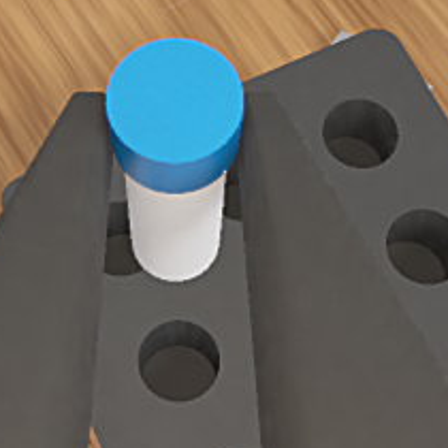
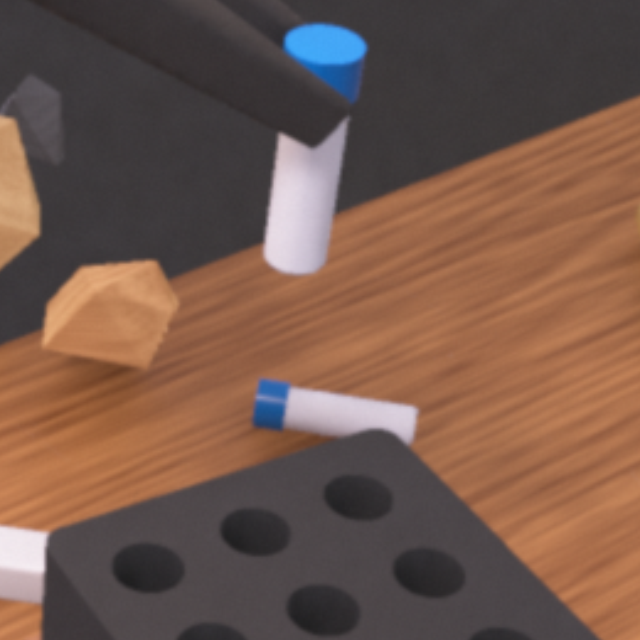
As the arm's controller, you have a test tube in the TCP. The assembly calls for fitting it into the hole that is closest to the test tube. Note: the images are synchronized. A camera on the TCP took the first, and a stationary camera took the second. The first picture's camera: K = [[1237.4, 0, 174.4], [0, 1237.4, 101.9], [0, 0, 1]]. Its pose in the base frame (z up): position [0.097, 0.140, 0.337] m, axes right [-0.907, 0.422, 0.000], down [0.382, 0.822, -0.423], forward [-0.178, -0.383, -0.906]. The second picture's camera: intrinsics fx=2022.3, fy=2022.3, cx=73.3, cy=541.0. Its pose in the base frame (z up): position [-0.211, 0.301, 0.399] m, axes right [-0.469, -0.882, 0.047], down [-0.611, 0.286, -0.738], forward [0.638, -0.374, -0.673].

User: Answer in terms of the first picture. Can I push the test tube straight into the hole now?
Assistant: Yes. It's lined up and straight, so slide it straight in.
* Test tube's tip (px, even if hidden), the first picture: [175, 240]
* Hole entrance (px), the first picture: [178, 360]
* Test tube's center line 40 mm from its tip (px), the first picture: [175, 133]
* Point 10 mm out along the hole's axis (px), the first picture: [179, 348]
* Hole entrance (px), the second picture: [255, 531]
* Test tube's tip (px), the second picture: [294, 259]
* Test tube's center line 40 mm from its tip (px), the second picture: [319, 88]
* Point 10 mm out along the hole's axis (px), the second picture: [260, 499]
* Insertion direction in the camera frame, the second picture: [-0.05, 0.74, 0.67]
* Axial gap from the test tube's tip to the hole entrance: 76 mm
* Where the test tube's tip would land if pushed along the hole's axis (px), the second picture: [255, 529]
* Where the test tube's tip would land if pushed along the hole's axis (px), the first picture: [175, 360]
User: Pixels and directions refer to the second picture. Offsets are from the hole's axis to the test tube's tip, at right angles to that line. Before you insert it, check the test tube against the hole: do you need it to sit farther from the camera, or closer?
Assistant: Closer
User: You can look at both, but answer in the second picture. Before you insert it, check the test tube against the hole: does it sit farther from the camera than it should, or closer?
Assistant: Farther
